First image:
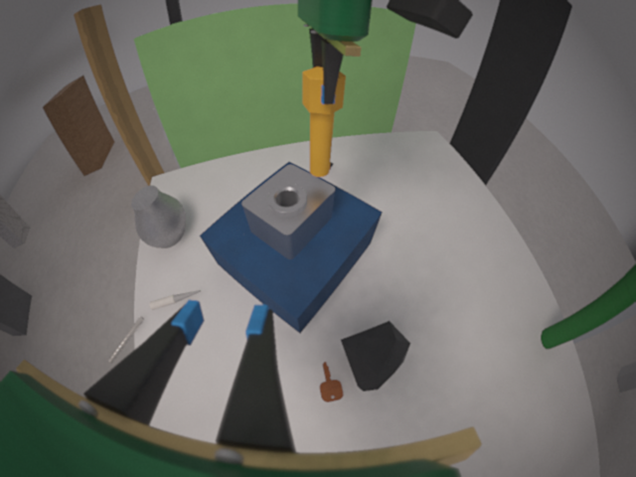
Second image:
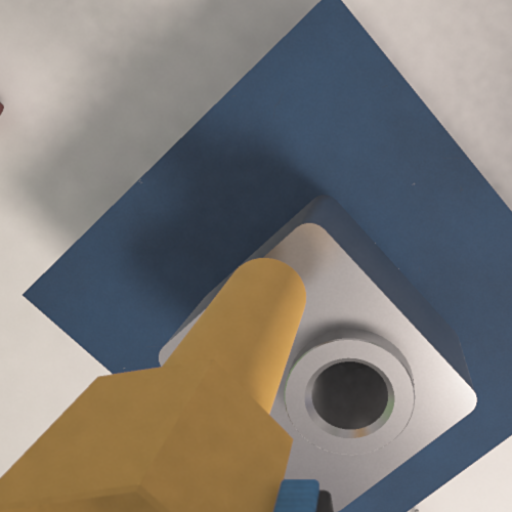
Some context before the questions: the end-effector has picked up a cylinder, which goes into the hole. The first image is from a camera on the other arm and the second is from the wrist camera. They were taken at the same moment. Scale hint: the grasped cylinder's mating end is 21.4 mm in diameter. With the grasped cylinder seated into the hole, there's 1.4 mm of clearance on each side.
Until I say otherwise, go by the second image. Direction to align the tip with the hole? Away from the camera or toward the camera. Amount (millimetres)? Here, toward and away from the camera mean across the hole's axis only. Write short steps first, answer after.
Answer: The second image: tip at (267, 295), hole at (349, 399)
The first image: tip at (319, 170), hole at (287, 197)
Let g be the gap along the axis, d the offset away from the second image's camera, and s the offset to the right in the second image
s ≈ -30.9 mm
In the second image it looks -25.6 mm out along the axis: 0.47 g + 0.87 d + 0.15 s = -25.6
In the first image it looks 25.3 mm out along the axis: 0.68 g + 0.16 d - 0.71 s = 25.3
Solving: g = 12.2 mm, d = -30.7 mm
So: away, 30.7 mm
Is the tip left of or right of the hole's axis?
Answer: left
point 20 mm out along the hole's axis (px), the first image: (285, 183)
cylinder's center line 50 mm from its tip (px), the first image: (321, 131)
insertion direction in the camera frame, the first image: [-0.03, 0.55, 0.84]
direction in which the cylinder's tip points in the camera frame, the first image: [-0.03, 0.54, 0.84]
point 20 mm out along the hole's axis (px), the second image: (346, 432)
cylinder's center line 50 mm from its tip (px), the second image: (224, 376)
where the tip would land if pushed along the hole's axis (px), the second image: (274, 282)
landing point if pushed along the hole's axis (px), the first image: (319, 178)
